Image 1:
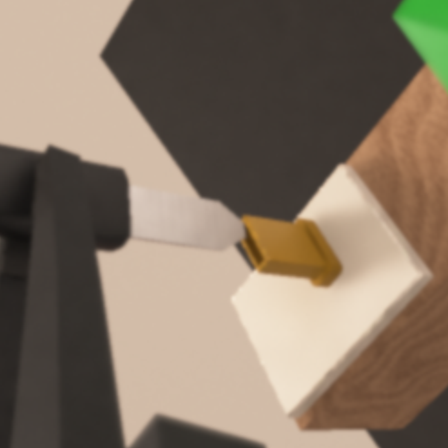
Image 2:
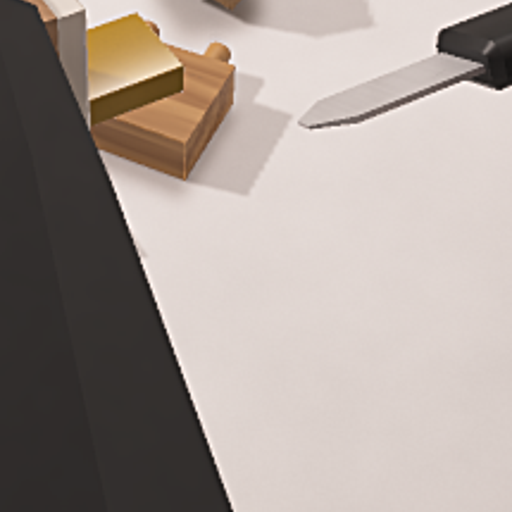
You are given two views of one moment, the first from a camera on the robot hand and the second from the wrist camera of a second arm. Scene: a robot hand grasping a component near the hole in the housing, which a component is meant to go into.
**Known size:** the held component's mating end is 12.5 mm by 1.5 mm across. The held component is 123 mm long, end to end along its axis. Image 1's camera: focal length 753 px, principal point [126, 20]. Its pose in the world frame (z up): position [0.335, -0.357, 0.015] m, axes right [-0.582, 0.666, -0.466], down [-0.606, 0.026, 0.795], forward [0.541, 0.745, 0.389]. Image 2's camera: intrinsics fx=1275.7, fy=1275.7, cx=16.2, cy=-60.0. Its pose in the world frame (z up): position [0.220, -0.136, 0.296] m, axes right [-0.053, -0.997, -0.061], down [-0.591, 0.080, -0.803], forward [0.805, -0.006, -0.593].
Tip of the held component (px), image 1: [243, 230]
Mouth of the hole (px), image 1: [251, 243]
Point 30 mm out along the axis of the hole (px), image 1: [170, 232]
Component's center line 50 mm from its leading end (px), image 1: [79, 203]
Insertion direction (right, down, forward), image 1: [0.83, 0.25, 0.49]
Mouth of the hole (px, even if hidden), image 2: [160, 50]
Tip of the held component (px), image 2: [303, 125]
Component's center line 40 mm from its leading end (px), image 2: [470, 58]
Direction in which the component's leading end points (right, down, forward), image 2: [-0.91, 0.28, -0.32]
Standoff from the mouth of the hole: 23 mm
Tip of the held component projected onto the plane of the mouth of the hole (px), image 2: [198, 167]
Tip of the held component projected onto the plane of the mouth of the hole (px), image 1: [306, 239]

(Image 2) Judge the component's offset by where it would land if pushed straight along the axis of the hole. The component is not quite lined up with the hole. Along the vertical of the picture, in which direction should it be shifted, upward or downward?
Upward

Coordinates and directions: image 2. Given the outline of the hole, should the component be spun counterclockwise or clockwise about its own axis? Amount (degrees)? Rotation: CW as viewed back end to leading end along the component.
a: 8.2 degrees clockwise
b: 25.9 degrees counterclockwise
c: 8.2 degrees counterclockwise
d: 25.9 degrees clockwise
b

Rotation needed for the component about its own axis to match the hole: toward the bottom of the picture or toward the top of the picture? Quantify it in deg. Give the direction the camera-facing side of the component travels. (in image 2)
Down, 25.9 degrees

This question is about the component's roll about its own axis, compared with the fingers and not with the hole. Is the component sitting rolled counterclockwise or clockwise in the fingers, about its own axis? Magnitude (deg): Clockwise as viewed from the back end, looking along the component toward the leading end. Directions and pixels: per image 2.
Clockwise, 25.9 degrees

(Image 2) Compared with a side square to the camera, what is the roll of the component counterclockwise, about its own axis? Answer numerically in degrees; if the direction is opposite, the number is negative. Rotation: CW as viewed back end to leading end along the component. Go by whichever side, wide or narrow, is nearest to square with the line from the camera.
25.4

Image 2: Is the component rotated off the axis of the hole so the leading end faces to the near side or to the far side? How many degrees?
Near side, 0.8 degrees
